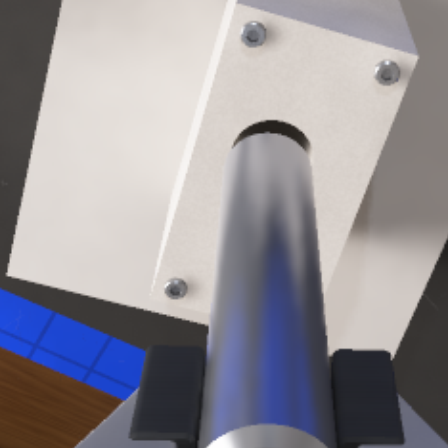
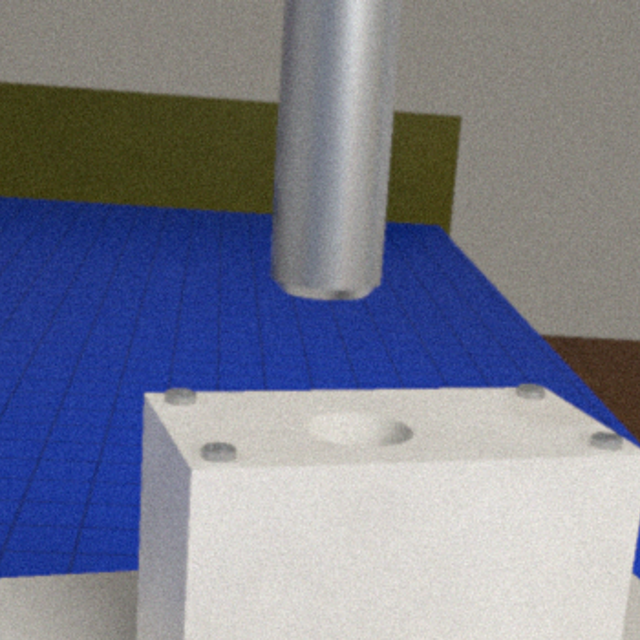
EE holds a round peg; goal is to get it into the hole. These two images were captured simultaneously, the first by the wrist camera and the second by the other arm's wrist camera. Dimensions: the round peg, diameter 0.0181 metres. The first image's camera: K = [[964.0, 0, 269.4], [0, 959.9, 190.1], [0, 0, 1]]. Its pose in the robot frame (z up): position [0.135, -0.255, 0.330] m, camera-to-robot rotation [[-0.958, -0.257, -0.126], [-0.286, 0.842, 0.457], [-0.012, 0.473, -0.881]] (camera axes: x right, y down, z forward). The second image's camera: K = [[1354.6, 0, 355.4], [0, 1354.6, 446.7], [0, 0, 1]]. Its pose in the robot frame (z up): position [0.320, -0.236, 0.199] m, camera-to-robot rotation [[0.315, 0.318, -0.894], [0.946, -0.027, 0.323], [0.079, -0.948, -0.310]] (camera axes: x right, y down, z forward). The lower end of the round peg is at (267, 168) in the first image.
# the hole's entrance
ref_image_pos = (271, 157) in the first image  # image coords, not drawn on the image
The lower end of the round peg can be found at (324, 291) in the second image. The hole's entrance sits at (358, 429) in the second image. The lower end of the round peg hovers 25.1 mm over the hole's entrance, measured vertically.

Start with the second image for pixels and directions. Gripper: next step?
Shift the round peg 8 mm right and 6 mm farther from the camera. Then slide it straight in.
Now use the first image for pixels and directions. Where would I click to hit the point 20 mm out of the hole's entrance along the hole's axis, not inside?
(271, 198)
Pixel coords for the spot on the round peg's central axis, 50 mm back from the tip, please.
(267, 310)
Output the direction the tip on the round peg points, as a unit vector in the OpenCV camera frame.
[0.00, -0.47, 0.88]
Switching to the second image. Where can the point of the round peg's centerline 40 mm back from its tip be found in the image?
(340, 36)
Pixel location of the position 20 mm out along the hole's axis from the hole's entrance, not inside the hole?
(368, 316)
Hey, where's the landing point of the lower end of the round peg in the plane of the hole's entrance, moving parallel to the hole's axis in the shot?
(313, 436)
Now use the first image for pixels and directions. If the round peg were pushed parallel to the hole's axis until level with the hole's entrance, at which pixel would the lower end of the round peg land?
(269, 119)
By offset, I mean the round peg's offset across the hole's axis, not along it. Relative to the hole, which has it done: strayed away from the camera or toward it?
toward
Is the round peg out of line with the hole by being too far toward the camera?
Yes
